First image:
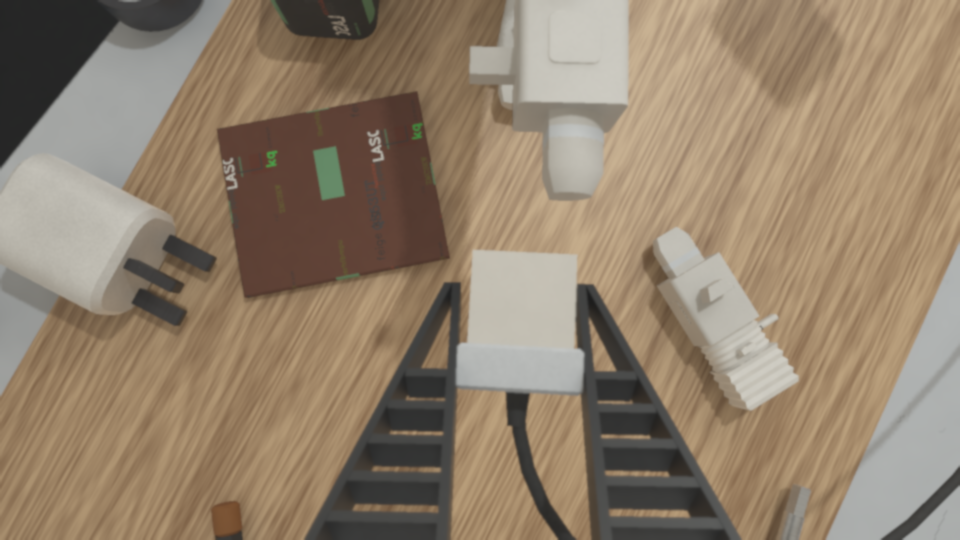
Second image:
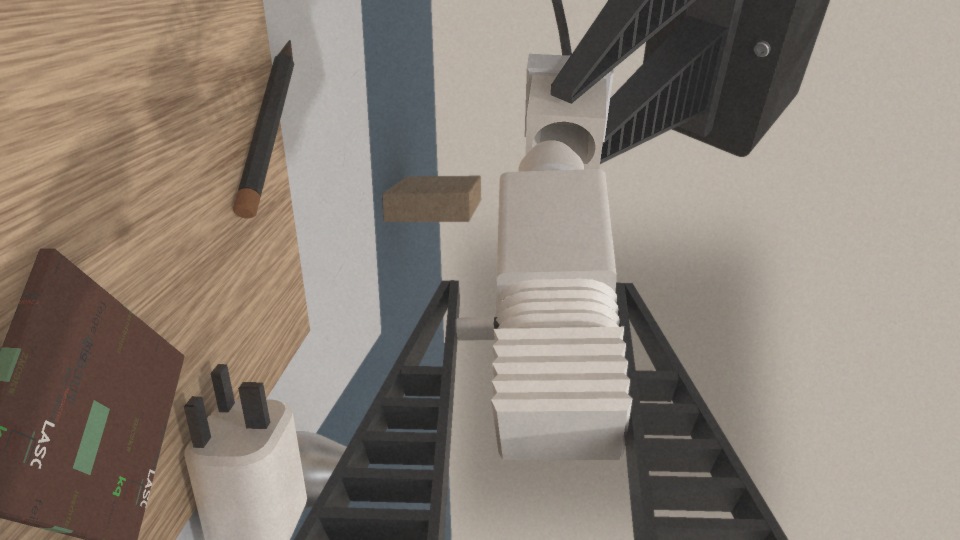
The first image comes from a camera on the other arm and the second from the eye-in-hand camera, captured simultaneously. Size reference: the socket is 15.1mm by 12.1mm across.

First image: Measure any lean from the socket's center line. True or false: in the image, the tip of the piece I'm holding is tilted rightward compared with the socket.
True
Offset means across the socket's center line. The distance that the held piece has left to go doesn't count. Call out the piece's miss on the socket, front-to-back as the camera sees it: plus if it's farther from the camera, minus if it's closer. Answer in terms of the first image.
+3.0 mm
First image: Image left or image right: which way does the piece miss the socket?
Image right
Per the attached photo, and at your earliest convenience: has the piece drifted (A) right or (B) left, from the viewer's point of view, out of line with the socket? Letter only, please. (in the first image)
A
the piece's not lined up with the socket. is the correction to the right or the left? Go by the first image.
to the left
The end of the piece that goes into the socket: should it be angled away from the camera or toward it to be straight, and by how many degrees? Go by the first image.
Toward the camera, 5°
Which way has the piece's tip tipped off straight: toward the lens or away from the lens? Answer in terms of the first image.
Away from the lens, by 5°.
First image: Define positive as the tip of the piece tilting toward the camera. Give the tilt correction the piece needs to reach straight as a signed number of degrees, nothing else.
5
